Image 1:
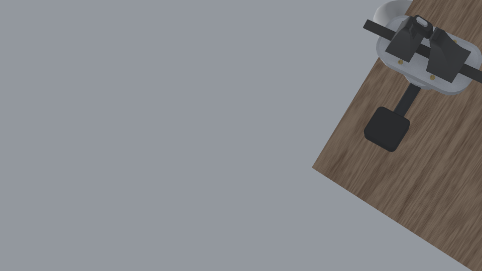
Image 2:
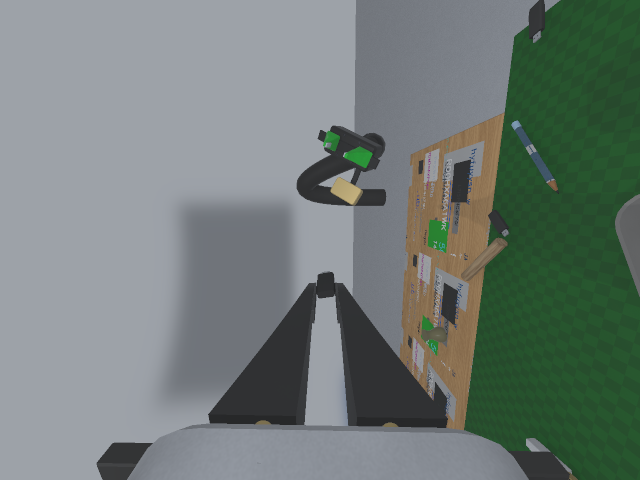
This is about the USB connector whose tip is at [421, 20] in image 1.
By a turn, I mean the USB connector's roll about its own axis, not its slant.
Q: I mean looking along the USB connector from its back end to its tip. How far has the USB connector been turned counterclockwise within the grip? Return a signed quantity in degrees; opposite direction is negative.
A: 9.4

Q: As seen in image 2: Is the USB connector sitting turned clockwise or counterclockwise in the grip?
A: Counterclockwise

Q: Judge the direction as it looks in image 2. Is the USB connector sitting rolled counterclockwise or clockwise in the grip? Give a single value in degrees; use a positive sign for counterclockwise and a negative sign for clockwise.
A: 9.4

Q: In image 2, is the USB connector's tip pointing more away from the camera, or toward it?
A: Away
